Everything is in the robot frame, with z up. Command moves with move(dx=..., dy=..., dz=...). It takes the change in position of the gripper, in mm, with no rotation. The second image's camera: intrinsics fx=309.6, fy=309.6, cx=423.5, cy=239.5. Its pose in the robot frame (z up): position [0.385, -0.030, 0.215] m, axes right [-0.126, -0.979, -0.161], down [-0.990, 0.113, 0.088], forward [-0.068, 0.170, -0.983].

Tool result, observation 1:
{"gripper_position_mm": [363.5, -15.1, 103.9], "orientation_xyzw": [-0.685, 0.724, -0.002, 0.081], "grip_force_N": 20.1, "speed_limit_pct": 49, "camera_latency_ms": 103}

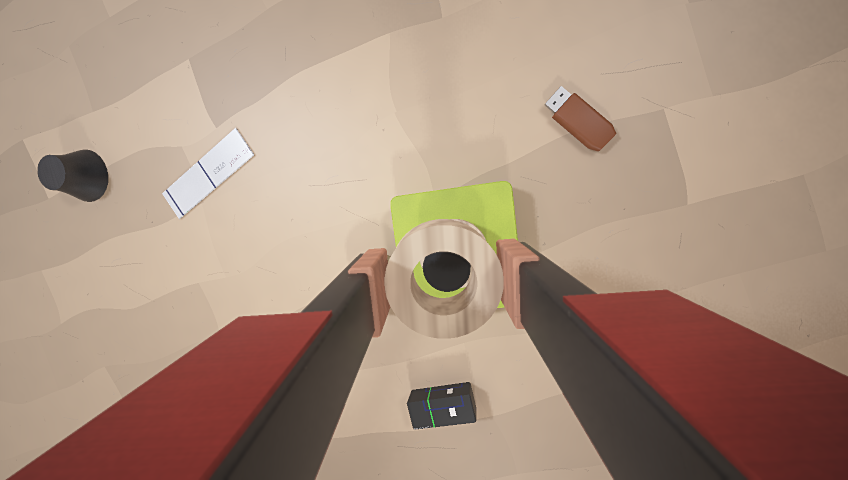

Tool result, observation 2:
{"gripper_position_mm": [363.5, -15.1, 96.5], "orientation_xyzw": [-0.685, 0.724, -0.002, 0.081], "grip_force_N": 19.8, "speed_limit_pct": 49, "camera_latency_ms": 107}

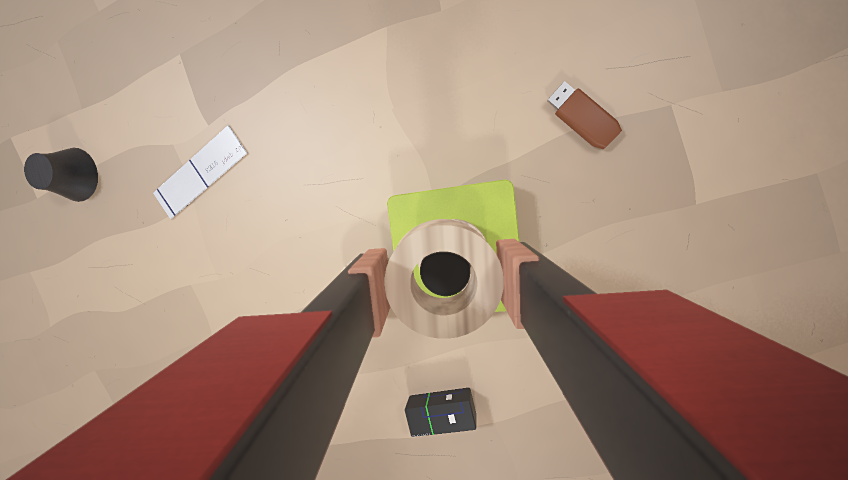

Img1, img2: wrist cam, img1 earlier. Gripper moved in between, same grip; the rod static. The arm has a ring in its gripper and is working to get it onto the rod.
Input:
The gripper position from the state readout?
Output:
[363.5, -15.1, 96.5]
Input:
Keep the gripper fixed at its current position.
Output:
move(dx=0.0, dy=0.0, dz=0.0)
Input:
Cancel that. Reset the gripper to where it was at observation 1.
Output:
move(dx=0.0, dy=0.0, dz=7.4)
